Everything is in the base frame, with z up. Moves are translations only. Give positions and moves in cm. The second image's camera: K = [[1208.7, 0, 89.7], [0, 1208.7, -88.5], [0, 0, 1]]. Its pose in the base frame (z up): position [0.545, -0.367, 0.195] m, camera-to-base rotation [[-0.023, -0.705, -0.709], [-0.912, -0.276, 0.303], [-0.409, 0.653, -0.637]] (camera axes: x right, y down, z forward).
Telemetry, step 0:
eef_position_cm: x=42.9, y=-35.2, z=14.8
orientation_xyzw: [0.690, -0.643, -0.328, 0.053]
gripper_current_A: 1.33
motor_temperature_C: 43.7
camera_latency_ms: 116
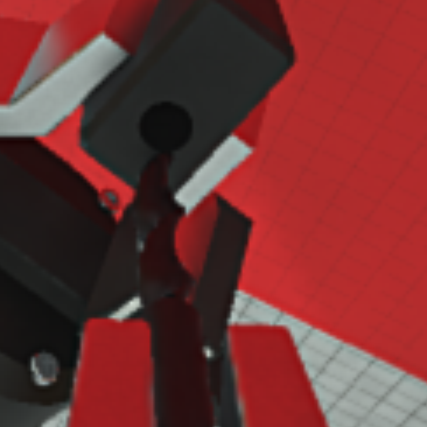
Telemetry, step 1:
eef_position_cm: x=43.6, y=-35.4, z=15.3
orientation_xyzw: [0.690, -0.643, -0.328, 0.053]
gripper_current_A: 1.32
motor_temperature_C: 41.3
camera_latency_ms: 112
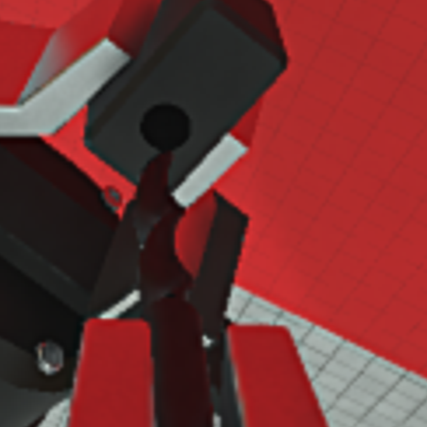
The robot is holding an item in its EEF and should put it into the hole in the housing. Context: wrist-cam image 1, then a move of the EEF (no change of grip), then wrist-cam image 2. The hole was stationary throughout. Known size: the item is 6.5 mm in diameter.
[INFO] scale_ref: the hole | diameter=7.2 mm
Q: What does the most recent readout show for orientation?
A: [0.690, -0.643, -0.328, 0.053]
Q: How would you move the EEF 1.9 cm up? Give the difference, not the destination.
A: x=0.0, y=0.0, z=1.9
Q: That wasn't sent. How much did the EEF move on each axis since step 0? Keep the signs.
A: x=0.7, y=-0.2, z=0.5
